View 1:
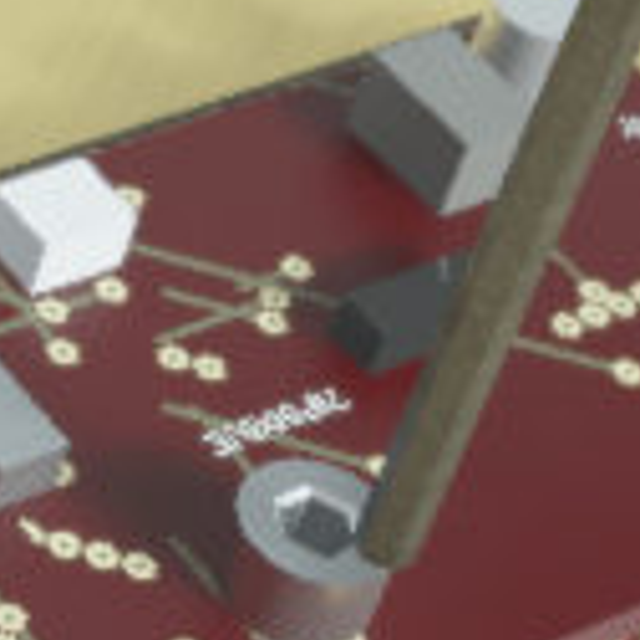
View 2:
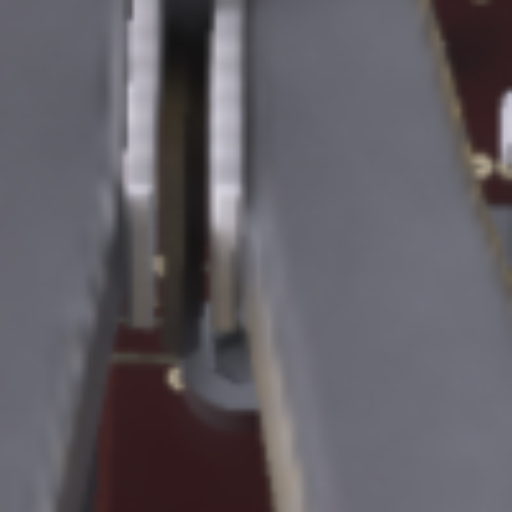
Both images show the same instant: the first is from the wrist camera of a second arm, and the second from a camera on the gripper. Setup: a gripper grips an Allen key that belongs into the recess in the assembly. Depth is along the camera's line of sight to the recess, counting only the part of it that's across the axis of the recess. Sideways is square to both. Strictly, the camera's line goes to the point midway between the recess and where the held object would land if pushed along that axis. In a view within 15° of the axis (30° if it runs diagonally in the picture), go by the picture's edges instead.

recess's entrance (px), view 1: (318,521)
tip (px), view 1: (381,550)
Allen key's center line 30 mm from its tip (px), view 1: (591,68)
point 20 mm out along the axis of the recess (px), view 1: (444,217)
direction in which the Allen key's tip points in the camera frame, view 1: [-0.14, 0.75, 0.64]
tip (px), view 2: (181,337)
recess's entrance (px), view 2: (241,352)
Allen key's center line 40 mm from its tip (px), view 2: (186,80)
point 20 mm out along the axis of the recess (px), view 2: (249,239)
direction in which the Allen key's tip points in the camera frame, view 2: [0.02, 0.41, 0.91]
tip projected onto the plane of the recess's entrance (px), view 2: (181,348)
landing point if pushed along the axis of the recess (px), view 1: (369,579)

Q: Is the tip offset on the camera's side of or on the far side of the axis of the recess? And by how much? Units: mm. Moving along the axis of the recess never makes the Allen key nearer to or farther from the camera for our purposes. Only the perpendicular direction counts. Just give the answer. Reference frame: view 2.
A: far side, 0.1 mm

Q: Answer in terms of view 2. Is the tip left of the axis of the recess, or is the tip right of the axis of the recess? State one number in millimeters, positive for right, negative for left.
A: -3.9

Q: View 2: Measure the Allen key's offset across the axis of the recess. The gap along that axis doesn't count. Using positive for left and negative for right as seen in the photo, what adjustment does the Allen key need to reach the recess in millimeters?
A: -3.9 mm

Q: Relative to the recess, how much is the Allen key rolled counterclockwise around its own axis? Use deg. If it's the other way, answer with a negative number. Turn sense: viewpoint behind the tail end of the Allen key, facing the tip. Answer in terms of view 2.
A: 1

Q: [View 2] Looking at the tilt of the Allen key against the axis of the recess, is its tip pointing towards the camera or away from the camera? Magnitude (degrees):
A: 0°

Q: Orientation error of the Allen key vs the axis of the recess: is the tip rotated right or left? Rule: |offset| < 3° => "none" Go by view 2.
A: none

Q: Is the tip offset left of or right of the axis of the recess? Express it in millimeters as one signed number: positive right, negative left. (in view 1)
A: 3.2

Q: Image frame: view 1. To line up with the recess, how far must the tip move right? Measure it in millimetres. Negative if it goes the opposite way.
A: -3.2

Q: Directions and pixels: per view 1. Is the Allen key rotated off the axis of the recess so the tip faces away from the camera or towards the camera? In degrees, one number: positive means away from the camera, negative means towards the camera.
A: 0

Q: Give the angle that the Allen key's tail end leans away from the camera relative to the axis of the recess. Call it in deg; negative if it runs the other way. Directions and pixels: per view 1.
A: 0

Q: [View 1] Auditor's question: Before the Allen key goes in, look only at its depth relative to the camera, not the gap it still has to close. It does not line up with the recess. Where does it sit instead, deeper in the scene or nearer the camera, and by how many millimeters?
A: Nearer the camera, 2.2 mm

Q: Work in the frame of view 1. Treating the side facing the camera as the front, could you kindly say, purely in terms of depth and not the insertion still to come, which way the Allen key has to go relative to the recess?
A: Toward the back
